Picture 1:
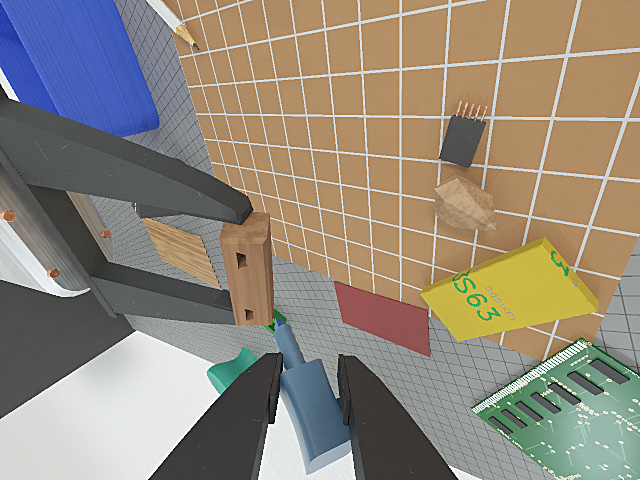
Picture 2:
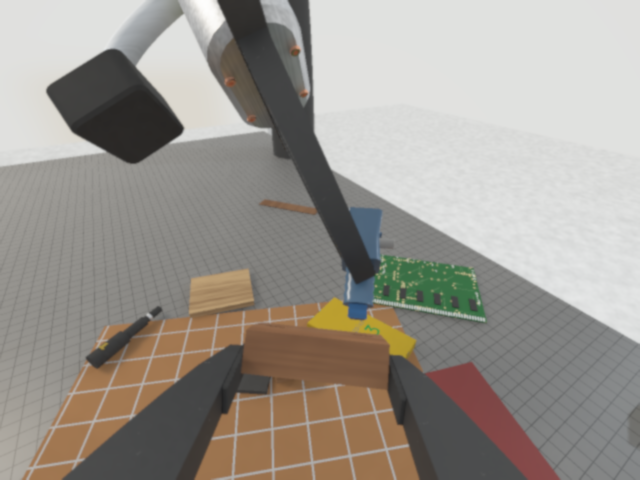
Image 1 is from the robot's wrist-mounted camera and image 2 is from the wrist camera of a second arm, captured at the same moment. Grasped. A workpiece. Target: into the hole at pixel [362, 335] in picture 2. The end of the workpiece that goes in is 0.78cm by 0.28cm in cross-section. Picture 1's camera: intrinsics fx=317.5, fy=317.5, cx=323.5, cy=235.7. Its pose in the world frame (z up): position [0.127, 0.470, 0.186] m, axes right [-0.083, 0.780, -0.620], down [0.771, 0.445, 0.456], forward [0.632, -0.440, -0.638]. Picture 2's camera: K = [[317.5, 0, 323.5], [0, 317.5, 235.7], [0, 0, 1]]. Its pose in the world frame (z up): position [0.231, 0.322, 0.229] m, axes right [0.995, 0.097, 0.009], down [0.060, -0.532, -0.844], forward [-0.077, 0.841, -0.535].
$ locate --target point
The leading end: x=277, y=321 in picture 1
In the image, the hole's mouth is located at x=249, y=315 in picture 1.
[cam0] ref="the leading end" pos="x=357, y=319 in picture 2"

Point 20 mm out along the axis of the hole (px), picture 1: x=243, y=360
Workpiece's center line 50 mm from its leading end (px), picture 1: x=331, y=454
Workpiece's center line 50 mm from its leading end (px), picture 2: x=364, y=218
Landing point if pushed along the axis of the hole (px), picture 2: x=356, y=330
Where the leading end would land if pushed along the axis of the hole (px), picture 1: x=278, y=312

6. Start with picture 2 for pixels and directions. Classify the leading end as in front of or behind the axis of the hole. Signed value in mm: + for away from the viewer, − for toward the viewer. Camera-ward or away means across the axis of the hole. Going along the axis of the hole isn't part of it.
11.9

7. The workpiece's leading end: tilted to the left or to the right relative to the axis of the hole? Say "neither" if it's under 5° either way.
neither

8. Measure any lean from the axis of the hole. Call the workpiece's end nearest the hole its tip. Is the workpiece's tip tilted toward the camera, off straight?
Yes.

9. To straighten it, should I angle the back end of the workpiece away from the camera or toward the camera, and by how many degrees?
Toward the camera, 21 degrees
